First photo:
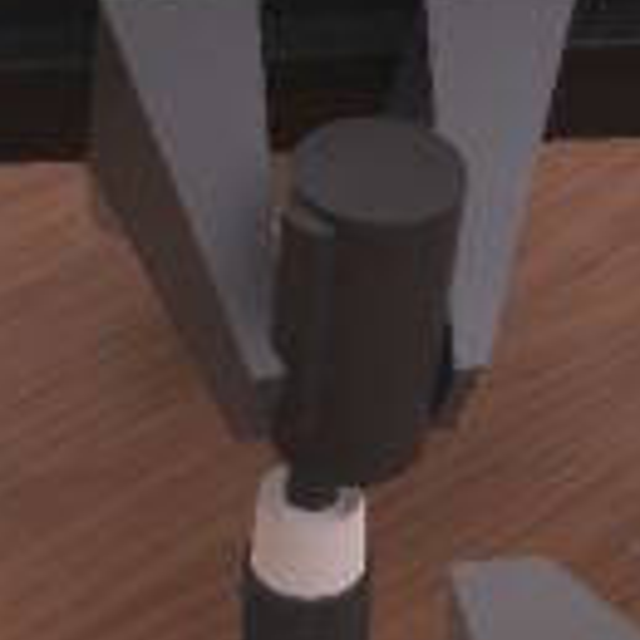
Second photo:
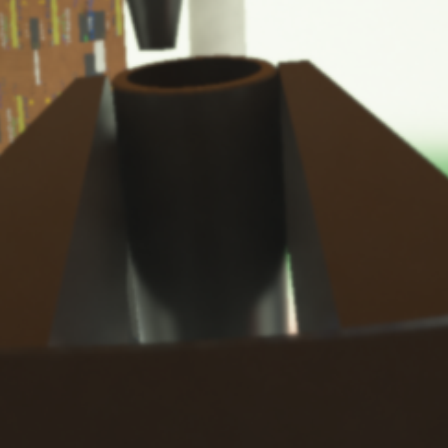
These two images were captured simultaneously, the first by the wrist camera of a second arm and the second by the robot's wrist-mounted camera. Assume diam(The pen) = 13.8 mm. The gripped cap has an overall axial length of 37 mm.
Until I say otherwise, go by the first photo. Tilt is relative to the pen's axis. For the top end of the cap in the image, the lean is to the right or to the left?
right

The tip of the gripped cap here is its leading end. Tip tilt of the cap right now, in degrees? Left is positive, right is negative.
+2.7°

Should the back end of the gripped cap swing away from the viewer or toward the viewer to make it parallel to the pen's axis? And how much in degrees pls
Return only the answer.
away, 4.8 degrees
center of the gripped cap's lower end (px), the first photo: [347, 433]
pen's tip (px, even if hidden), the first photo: [312, 446]
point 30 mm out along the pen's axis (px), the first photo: [321, 227]
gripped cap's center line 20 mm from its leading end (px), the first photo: [363, 299]
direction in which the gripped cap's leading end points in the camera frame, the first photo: [-0.01, 0.67, 0.74]
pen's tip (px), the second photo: [157, 49]
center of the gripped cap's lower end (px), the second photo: [194, 71]
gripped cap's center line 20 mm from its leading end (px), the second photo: [207, 237]
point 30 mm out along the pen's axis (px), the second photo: [172, 308]
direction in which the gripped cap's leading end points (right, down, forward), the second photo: [-0.09, -0.97, -0.23]
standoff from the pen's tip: 2.7 mm
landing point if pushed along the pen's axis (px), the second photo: [192, 46]
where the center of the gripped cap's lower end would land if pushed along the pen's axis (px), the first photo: [346, 452]

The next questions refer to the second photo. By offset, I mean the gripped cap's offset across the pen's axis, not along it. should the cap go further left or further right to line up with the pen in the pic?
further left

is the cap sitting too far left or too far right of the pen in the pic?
too far right
